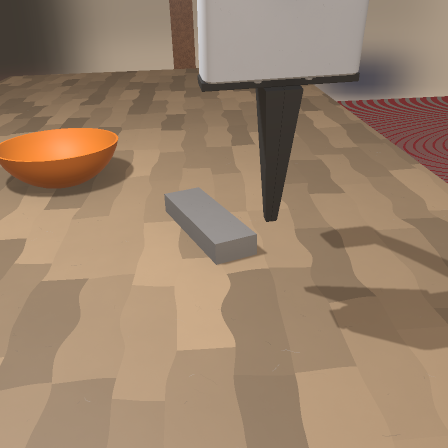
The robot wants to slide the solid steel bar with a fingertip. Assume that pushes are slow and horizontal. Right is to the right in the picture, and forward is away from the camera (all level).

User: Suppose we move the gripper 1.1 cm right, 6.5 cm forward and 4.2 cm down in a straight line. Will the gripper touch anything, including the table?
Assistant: No.
